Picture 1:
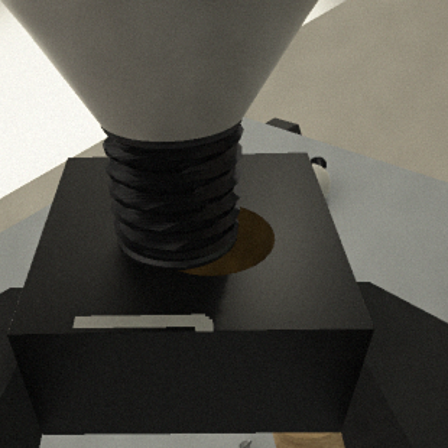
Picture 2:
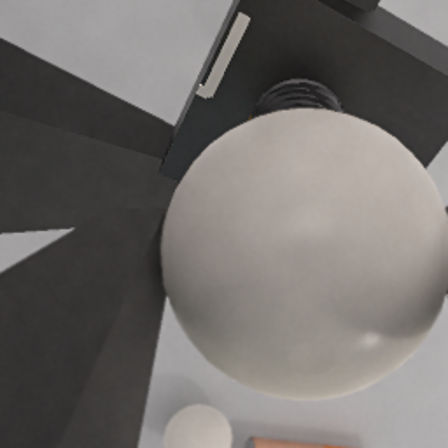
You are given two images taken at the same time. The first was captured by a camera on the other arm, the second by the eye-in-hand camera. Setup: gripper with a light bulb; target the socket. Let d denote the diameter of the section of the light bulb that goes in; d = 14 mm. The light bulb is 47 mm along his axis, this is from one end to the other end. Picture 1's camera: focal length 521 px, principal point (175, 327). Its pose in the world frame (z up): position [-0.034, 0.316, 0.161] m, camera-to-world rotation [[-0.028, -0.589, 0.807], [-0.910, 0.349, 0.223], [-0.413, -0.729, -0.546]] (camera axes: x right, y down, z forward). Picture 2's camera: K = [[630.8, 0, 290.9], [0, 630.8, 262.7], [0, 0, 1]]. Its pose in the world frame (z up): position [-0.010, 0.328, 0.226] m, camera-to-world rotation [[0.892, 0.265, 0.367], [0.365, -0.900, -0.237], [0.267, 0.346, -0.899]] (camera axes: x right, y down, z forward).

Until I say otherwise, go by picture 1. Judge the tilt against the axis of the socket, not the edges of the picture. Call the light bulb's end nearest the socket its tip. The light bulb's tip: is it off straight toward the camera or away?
Toward, by 2°.

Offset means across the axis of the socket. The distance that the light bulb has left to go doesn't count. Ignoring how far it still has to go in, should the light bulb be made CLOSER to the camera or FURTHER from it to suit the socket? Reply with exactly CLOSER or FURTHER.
FURTHER

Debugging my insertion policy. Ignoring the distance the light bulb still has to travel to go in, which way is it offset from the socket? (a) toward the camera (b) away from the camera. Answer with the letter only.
a

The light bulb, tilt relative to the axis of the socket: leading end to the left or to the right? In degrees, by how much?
Right, 1 degree
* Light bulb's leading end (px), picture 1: (177, 237)
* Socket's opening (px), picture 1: (210, 235)
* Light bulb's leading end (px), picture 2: (298, 121)
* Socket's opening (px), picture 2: (290, 142)
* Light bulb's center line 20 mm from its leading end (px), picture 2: (302, 195)
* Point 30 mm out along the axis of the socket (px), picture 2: (286, 269)
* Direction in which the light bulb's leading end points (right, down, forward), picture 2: [-0.02, -0.62, 0.78]
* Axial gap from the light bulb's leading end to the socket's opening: 0.0 cm
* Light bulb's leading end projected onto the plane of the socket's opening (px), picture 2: (298, 120)
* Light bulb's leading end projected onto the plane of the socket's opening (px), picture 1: (177, 239)

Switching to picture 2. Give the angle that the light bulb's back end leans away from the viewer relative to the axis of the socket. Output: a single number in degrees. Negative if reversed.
0
